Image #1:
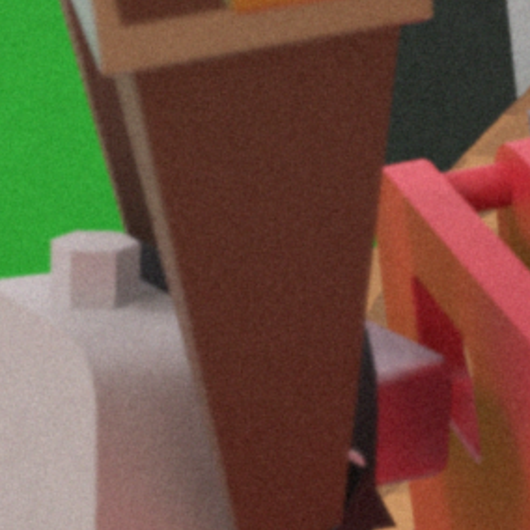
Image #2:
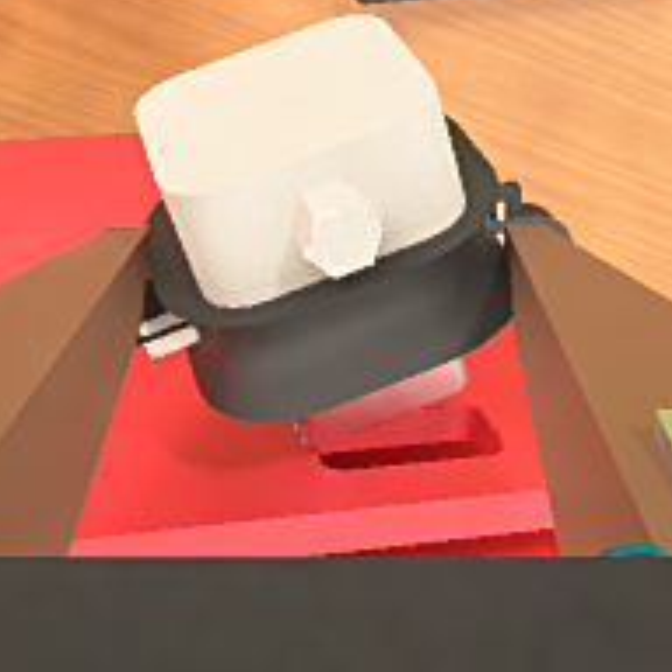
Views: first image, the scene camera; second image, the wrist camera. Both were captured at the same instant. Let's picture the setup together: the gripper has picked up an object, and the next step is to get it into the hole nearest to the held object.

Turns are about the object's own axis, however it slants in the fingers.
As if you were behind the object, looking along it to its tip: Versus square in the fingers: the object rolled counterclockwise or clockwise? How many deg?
counterclockwise, 16°

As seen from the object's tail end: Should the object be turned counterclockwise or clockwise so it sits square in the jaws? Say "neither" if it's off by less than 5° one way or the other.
clockwise

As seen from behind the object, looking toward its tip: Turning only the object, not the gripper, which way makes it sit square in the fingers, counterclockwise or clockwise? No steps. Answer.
clockwise

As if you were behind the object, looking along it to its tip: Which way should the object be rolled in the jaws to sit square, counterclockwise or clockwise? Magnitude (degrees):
clockwise, 16°
